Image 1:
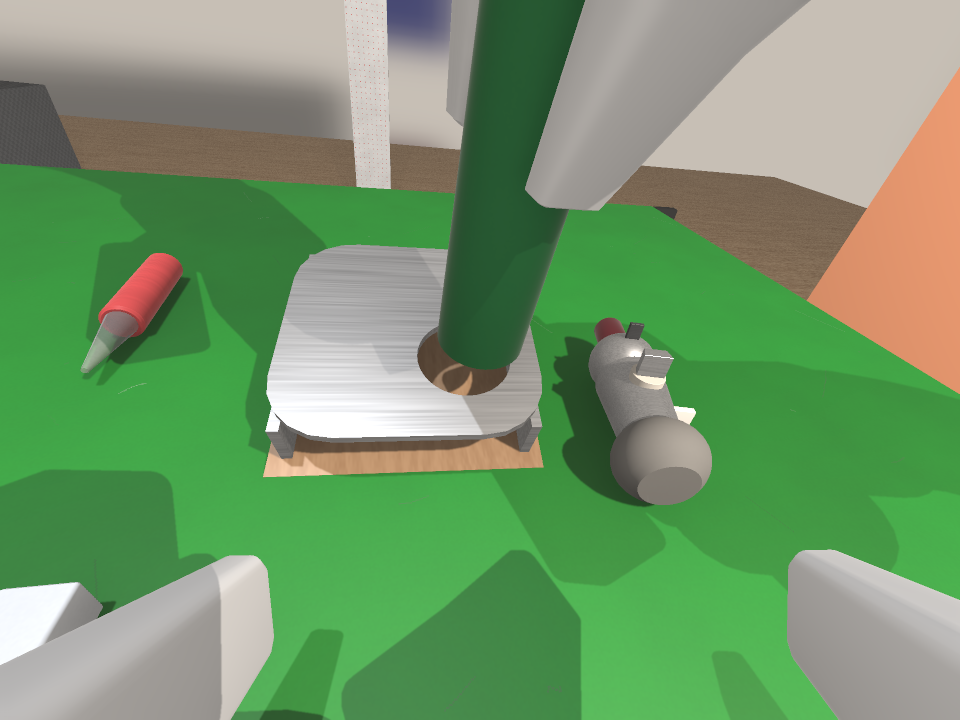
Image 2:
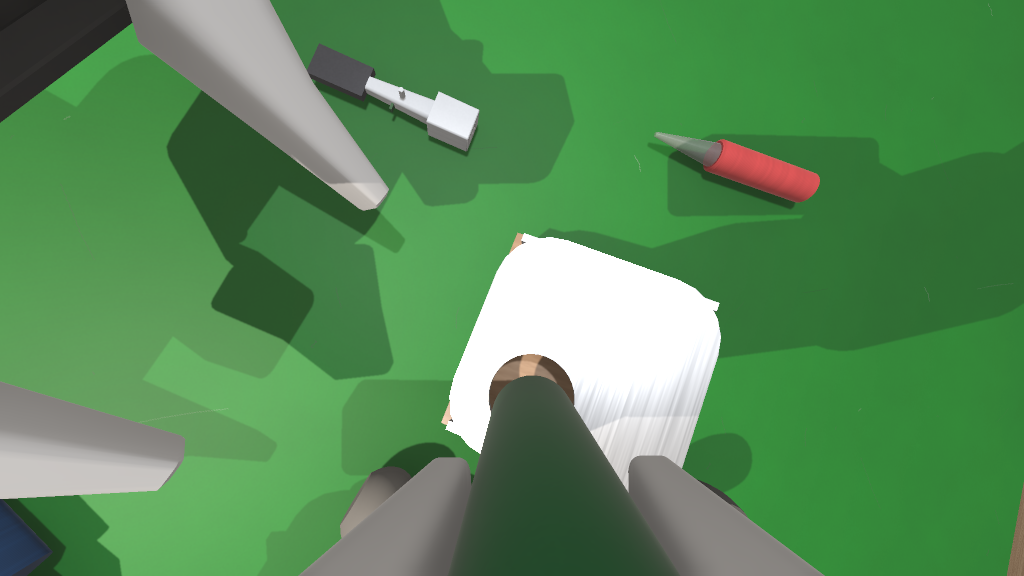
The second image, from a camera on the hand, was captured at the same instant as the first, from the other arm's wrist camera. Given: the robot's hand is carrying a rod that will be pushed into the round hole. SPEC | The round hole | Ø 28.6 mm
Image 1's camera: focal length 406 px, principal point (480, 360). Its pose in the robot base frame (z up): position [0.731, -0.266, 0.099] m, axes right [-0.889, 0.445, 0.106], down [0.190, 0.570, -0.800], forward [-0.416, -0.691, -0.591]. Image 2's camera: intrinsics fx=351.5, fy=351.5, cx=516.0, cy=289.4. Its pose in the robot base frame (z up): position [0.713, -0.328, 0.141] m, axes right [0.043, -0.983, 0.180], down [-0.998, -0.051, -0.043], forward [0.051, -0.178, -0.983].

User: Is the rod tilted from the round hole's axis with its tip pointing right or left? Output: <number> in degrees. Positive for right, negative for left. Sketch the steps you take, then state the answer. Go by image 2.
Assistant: Tip at (532, 416)
50 mm back along its center line: (545, 500)
If it were straight, that would be at (524, 478)
The difference has a component of 20.8 px right
At about 5.85 px/mm, that's 20.8 / 5.85 = 3.6 mm
Its tail end leans asin(3.6 / 50) = 4° that way, so its tip points left
Answer: -4

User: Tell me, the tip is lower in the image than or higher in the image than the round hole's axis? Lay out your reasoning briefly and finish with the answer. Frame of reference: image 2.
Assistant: Tip at (532, 416), round hole at (531, 397)
Gap along the axis ≈ 6.1 mm
Pushed straight in, it lands at (533, 412)
Its miss has a component of 15.2 px down in the image
Scale that way ≈ 3.14 px/mm
Offset = 15.2 / 3.14 = 4.8 mm
Answer: lower

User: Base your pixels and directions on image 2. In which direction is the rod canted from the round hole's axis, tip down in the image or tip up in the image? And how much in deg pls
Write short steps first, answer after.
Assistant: Tip at (532, 416)
50 mm back along its center line: (545, 500)
If it were straight, that would be at (524, 478)
The difference has a component of 22.0 px down in the image
At about 6.26 px/mm, that's 22.0 / 6.26 = 3.5 mm
Its tail end leans asin(3.5 / 50) = 4° that way, so its tip points up in the image
Answer: up, 4 degrees

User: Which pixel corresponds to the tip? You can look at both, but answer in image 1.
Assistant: (480, 337)

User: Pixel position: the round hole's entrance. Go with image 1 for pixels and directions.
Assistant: (464, 356)

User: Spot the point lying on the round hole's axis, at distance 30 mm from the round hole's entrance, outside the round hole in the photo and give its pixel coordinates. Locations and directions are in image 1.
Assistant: (477, 281)

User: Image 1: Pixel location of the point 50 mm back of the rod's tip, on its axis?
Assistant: (519, 168)

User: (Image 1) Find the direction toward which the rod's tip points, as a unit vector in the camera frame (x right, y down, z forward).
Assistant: [-0.17, 0.68, 0.72]

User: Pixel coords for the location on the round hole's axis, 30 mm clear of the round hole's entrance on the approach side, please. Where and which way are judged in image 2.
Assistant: (527, 417)

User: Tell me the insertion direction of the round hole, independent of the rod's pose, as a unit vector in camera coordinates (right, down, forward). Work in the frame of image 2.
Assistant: [0.07, 0.14, 0.99]

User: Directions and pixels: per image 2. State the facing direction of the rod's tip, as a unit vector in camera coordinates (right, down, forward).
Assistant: [0.00, 0.07, 1.00]

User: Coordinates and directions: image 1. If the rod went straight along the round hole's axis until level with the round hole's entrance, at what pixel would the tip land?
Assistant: (477, 350)
